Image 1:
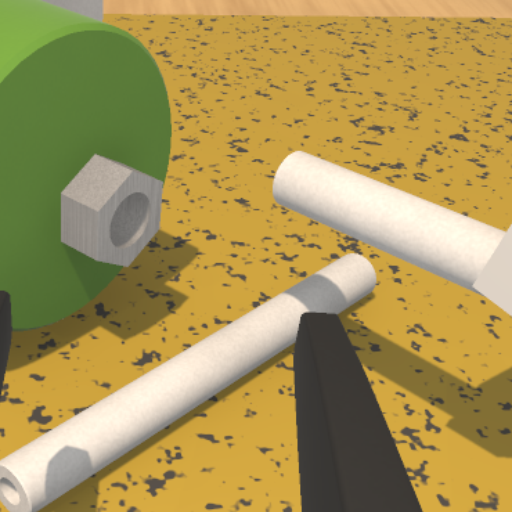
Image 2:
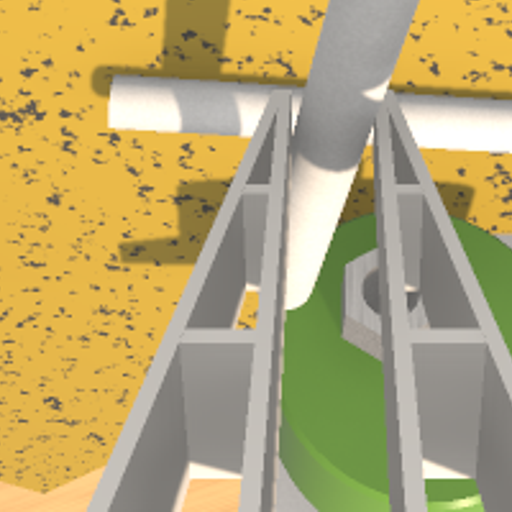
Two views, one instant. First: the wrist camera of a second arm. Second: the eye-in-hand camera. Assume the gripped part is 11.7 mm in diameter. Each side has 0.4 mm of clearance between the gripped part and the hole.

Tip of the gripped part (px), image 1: (291, 178)
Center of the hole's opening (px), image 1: (130, 220)
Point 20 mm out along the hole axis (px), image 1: (203, 256)
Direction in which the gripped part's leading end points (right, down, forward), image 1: [-0.66, -0.43, 0.61]
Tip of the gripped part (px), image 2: (283, 280)
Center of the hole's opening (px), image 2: (390, 290)
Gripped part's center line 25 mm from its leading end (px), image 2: (303, 218)
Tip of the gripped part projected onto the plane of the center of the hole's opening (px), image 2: (279, 334)
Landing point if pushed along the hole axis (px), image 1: (205, 143)

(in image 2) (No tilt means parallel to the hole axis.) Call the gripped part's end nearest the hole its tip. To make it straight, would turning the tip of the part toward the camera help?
Yes

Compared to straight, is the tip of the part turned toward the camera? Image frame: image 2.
No

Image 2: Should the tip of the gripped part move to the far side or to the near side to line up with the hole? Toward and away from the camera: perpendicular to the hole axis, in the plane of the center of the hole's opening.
Far side

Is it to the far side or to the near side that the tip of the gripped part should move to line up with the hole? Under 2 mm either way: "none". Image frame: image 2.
Far side

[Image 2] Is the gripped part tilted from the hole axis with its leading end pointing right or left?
Left

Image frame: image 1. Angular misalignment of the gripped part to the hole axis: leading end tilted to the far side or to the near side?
Far side

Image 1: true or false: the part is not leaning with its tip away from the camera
false

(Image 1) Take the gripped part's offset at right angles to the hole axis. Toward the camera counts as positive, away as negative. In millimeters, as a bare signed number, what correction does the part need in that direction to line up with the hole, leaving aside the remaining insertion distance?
14.4

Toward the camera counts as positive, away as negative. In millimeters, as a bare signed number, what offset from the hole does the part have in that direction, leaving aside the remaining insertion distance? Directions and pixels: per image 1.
-14.4

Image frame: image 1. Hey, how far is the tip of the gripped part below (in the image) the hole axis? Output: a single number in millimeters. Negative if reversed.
-21.6
